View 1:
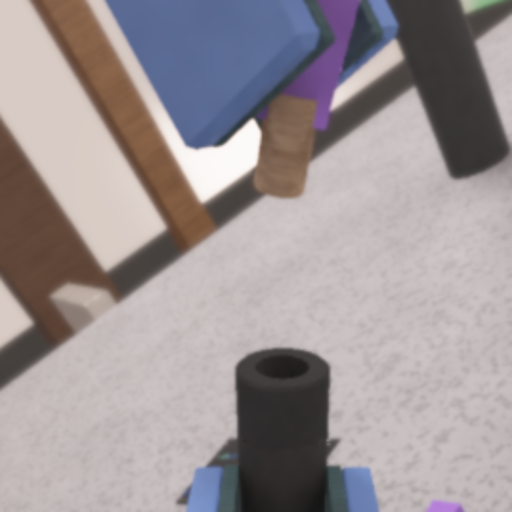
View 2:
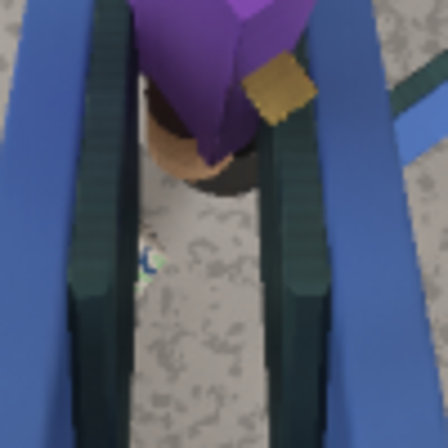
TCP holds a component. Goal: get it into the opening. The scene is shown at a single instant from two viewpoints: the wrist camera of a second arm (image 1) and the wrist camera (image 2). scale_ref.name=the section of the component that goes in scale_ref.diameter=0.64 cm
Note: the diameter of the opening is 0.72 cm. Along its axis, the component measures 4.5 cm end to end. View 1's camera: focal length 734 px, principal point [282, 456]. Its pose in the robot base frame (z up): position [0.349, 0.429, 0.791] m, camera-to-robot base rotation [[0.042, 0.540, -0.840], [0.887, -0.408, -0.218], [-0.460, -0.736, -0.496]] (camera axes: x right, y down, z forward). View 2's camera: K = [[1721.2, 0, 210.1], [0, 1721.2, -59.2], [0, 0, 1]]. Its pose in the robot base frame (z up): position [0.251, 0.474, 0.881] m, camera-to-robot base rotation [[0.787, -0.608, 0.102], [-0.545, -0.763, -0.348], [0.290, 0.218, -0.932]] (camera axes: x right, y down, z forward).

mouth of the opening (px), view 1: [282, 366]
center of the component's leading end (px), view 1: [278, 188]
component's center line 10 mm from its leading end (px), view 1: [292, 103]
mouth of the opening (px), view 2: [231, 113]
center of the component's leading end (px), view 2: [192, 136]
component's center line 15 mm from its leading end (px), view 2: [195, 74]
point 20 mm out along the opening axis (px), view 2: [236, 97]
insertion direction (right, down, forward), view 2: [-0.01, 0.16, 0.99]
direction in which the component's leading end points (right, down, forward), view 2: [-0.02, 0.37, 0.93]
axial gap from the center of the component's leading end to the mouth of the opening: 22.3 mm
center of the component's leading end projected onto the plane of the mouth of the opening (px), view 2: [193, 148]
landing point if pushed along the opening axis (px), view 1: [279, 353]
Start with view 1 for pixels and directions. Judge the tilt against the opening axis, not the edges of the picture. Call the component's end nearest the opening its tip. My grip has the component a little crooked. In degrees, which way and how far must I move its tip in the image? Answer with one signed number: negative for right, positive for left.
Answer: -10°
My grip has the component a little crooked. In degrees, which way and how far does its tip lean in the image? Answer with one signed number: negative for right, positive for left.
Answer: 10°
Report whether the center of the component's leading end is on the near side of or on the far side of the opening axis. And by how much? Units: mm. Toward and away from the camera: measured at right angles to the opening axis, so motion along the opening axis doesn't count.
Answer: 4.3 mm to the far side
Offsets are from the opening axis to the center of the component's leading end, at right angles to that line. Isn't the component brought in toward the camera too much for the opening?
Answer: No
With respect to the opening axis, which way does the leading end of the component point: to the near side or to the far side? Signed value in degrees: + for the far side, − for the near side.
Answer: 8
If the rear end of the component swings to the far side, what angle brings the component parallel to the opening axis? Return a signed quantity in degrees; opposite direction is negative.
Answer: 8
